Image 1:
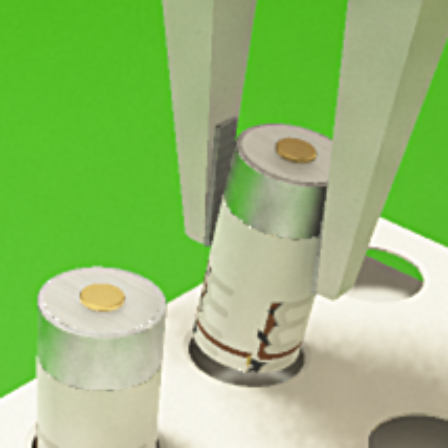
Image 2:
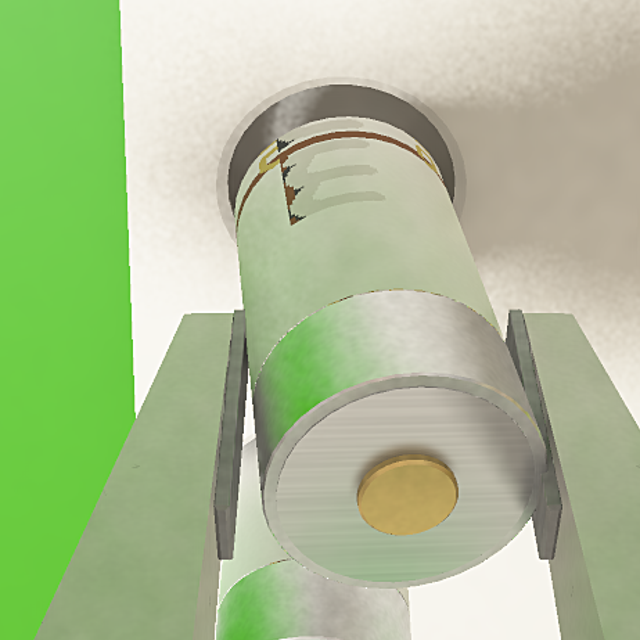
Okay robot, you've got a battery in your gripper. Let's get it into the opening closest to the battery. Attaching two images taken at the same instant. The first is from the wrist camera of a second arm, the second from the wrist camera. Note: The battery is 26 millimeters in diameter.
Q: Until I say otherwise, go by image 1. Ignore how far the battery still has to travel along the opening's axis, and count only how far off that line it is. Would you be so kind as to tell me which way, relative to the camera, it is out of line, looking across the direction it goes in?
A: Toward the camera
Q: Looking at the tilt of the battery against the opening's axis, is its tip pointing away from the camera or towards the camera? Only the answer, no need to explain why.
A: away
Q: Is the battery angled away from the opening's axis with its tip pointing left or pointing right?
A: left
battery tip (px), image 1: (245, 339)
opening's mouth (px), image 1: (247, 349)
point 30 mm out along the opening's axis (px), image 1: (260, 239)
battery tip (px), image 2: (340, 212)
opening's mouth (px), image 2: (341, 192)
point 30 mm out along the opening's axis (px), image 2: (343, 339)
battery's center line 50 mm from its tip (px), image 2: (406, 490)
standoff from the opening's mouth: 0.0034 m
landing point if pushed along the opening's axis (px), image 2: (340, 198)
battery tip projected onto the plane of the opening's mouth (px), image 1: (244, 351)
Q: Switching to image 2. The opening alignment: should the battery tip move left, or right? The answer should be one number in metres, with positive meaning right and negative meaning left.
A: 0.0001
